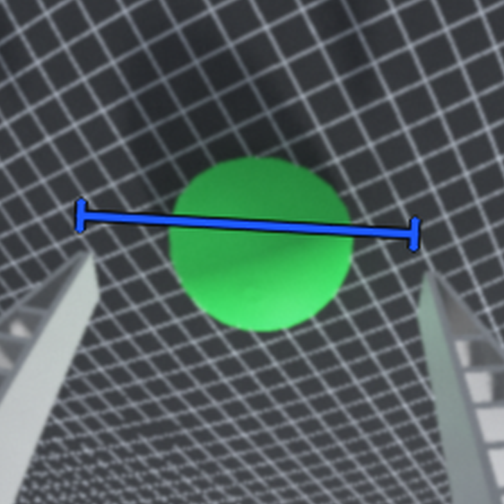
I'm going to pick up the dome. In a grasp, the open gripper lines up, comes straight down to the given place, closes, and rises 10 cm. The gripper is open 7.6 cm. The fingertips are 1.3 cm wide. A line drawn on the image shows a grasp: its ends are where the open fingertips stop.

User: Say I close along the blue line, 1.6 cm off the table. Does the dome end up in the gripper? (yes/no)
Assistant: no
